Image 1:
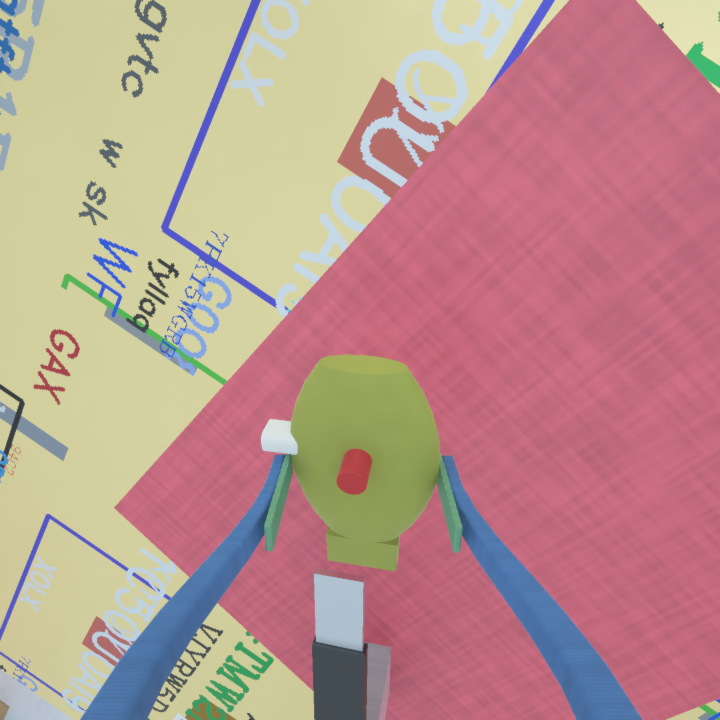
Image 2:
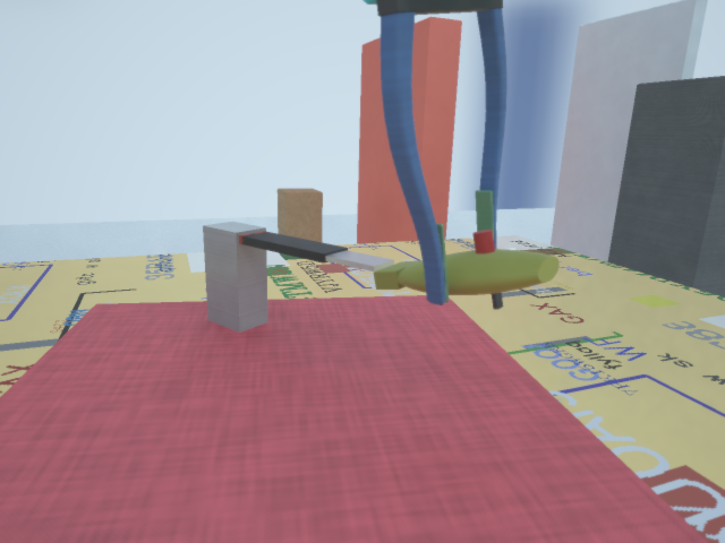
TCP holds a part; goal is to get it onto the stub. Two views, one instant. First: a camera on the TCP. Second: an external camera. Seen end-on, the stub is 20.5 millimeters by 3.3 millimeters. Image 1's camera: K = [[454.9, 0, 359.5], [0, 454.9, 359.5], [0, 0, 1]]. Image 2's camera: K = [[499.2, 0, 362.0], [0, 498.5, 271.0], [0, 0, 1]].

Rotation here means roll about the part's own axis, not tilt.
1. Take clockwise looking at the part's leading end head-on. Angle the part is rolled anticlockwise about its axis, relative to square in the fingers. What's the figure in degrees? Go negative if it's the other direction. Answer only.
10
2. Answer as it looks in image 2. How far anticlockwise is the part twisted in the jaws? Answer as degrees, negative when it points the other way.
-10
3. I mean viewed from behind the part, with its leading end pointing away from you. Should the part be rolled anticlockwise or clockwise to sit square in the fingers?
Anticlockwise
